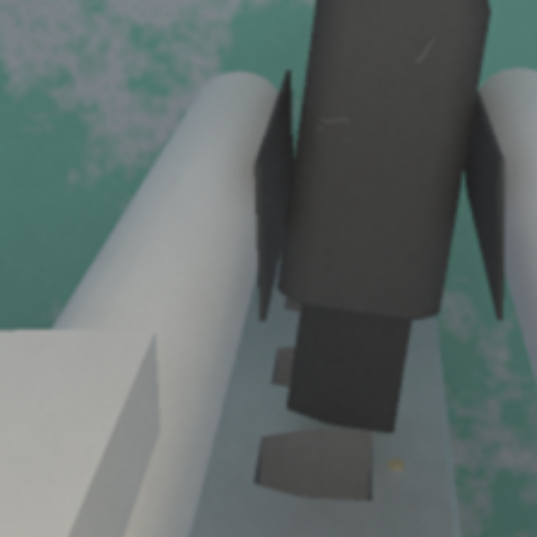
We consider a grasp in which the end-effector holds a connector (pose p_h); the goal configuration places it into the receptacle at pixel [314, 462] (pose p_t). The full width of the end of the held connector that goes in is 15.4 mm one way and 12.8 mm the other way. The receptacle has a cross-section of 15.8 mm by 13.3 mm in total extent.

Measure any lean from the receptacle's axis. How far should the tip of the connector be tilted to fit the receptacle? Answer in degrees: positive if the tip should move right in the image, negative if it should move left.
+6°

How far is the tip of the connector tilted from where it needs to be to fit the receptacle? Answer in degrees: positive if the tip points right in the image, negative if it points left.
-6°

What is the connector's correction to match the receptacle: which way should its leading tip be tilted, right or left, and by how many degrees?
Right, 6 degrees

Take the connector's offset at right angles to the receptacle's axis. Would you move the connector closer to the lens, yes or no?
Yes

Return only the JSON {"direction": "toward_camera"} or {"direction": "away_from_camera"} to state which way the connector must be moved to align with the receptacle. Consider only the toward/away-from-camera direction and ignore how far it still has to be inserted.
{"direction": "toward_camera"}

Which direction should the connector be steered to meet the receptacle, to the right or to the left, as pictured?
It should be steered to the left.

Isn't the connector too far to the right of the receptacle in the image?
Yes

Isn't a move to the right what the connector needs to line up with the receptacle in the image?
No
